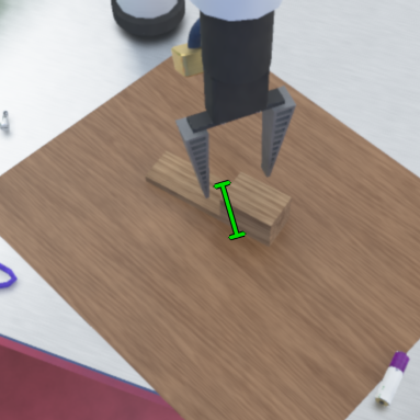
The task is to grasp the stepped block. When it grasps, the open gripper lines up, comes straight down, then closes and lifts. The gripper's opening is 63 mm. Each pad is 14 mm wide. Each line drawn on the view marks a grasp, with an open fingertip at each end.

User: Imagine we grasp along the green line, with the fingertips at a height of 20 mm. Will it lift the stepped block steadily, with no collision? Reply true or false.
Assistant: false
